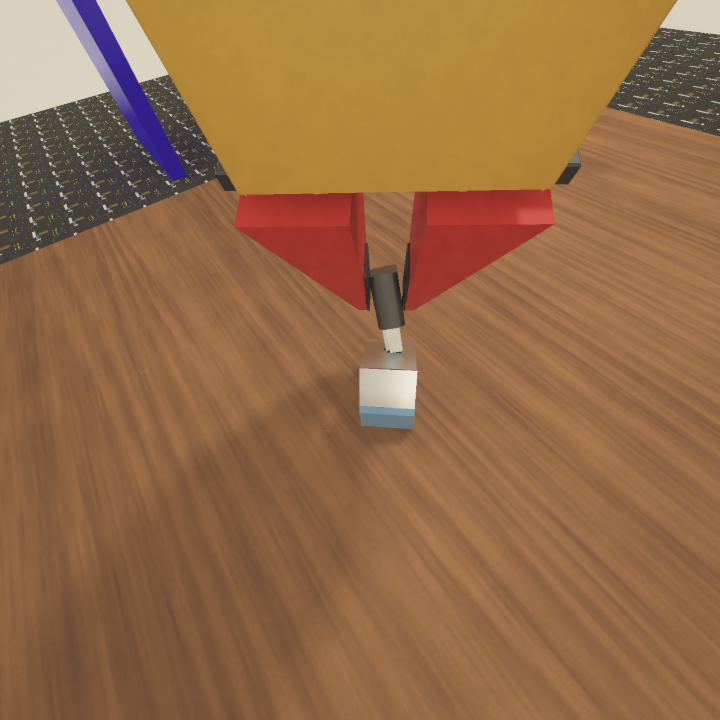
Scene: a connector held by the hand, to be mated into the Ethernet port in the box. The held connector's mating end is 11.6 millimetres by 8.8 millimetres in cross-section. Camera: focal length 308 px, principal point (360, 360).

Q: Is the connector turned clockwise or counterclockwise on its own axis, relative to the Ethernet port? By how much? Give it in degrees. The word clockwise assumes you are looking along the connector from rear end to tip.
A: Counterclockwise, 2 degrees
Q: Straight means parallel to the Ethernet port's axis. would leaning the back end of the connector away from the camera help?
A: yes
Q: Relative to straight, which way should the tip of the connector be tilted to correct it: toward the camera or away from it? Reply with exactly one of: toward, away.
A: toward
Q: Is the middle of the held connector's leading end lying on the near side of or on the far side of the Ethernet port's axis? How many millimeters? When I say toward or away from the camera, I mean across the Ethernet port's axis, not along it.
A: Near side, 2 mm
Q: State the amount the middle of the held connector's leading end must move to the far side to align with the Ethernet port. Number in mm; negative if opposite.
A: +2
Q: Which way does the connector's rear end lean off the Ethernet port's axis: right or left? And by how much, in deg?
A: Left, 11 degrees
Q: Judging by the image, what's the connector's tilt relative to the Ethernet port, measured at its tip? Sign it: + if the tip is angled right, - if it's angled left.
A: 11°
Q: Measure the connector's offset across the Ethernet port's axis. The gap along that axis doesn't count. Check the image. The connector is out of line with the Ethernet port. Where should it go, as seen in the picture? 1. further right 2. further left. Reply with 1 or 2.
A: 2
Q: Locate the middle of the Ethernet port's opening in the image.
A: (394, 348)
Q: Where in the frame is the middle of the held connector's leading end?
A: (396, 347)
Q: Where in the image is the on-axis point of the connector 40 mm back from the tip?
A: (383, 275)
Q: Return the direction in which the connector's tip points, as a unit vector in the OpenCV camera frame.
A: [0.21, 0.86, 0.46]
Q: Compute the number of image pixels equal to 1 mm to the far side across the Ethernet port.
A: 0.7
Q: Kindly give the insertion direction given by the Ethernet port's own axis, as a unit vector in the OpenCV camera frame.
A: [0.01, 0.91, 0.42]
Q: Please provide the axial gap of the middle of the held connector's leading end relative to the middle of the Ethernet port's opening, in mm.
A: 1 mm
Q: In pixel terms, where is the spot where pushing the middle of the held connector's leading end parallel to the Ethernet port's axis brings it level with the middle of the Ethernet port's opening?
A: (396, 349)
